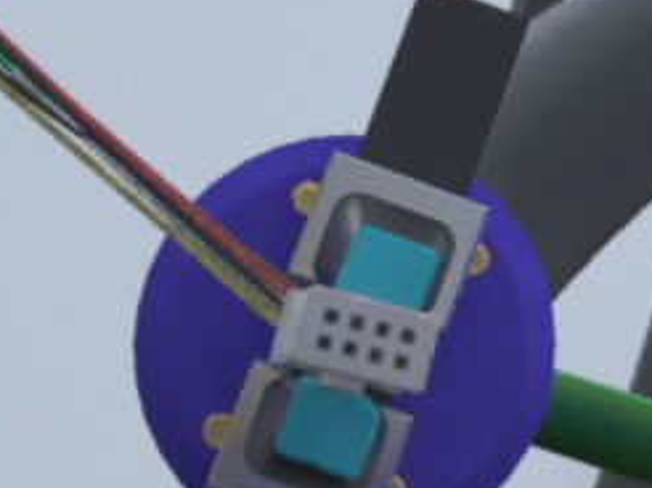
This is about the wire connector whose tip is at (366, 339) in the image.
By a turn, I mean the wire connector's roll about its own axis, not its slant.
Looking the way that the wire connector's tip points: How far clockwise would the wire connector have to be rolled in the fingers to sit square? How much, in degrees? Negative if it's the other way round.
-5.6
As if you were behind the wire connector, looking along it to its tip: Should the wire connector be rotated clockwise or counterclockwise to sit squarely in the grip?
counterclockwise
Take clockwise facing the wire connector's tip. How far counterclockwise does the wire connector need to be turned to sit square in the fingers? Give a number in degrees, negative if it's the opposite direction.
-5.6
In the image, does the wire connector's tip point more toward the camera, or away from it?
toward
